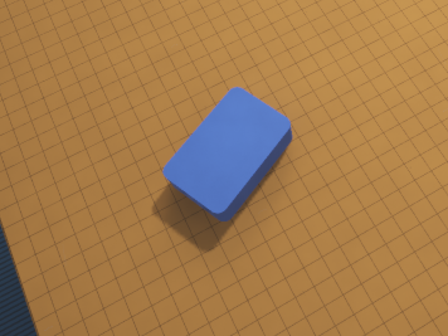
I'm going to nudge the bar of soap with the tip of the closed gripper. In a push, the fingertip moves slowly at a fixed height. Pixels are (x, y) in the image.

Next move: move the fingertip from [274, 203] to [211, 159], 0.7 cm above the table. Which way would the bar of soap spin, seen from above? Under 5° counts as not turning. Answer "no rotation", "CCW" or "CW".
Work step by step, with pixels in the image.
In the image, it goes mostly left.
The center of mass is at [230, 153].
The push's line passes below the center of mass.
Pushing left, below the center of mass, turns it clockwise.
Answer: CW
